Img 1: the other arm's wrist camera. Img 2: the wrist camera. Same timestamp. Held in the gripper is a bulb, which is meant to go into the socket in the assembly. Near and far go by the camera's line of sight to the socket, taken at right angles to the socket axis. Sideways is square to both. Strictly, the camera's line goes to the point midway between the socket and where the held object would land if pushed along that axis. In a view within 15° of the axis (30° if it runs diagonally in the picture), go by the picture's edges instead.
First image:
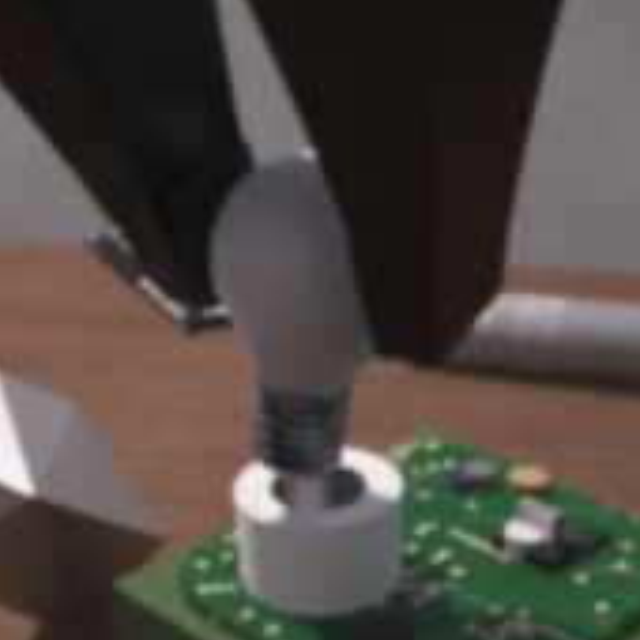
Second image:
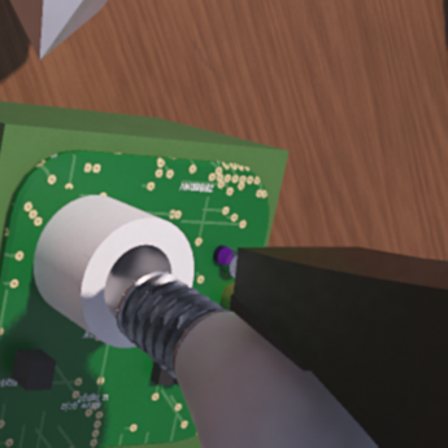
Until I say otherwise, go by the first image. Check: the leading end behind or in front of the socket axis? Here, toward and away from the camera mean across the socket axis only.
in front
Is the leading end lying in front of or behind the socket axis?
in front
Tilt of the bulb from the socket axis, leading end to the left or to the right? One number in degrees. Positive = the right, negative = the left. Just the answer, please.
-8
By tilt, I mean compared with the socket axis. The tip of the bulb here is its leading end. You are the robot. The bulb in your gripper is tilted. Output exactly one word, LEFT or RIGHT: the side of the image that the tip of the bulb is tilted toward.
LEFT
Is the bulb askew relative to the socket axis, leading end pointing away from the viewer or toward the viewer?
away
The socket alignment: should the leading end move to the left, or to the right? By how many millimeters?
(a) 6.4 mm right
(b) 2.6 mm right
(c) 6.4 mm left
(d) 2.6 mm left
b
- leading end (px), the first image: (296, 454)
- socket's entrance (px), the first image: (318, 486)
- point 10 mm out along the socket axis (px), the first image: (315, 417)
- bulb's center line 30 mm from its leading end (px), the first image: (320, 232)
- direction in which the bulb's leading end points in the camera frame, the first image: [-0.15, 0.84, 0.52]
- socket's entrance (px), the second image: (138, 283)
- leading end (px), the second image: (146, 304)
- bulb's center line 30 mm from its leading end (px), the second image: (332, 441)
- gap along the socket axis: 6.5 mm
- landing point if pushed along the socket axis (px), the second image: (117, 287)
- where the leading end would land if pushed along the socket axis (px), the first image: (299, 499)
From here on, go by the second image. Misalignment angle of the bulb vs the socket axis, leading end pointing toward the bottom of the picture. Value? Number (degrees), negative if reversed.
-6
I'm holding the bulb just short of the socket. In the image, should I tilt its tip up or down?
Down
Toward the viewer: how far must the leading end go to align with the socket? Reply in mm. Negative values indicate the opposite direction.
-3.5
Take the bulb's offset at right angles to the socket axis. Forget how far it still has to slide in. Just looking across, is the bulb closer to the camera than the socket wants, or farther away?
closer
